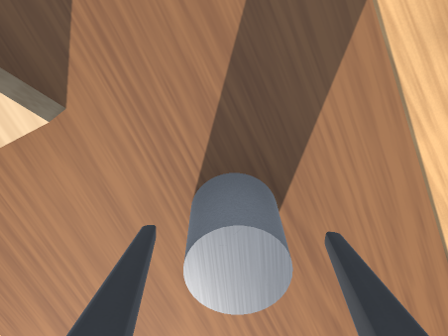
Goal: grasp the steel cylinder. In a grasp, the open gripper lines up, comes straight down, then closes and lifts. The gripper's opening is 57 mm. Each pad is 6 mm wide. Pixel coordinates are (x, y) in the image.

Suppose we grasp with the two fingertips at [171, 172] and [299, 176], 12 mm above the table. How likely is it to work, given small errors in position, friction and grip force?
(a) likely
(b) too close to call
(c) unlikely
c
